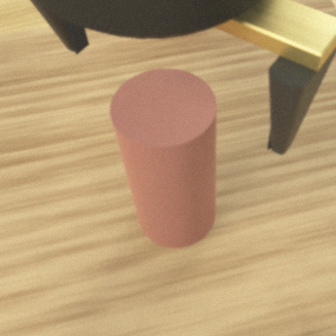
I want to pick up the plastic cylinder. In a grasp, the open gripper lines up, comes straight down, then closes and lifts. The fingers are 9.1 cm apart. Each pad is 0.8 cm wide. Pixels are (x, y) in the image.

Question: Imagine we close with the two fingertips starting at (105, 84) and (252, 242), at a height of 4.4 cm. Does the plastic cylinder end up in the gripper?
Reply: Yes
